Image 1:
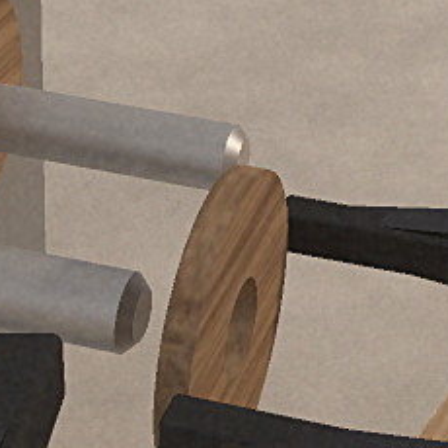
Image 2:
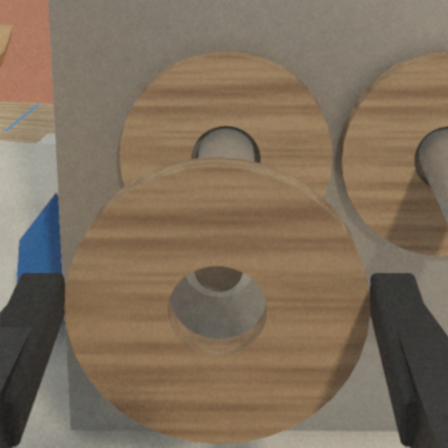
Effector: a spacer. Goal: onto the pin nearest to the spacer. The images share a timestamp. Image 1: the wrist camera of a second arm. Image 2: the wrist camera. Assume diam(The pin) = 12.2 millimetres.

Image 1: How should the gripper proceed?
It's lined up and straight, so push it straight on.
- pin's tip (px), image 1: x=142, y=315
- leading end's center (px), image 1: x=210, y=322
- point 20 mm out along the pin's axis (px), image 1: x=273, y=341
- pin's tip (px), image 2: x=218, y=270
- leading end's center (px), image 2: x=218, y=296
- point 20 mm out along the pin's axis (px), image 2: x=214, y=333
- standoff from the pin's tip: 10.3 mm
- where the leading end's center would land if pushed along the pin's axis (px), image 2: x=220, y=265
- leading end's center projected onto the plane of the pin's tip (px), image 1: x=143, y=309
